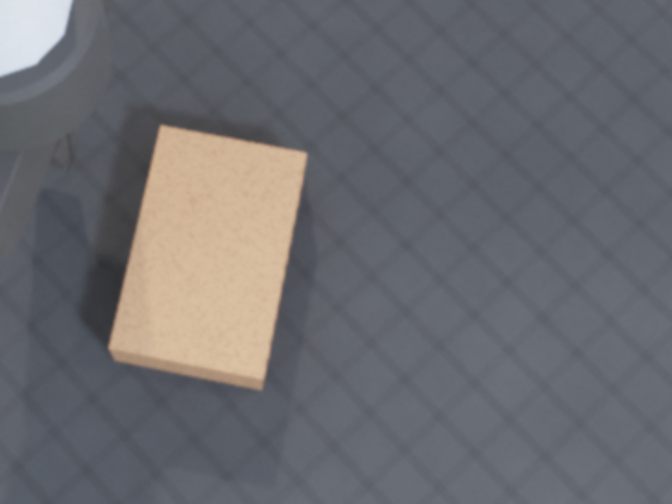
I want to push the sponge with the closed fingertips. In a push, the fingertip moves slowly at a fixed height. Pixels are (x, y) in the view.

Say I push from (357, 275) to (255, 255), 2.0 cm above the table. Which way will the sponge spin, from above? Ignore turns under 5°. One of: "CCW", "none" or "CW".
none
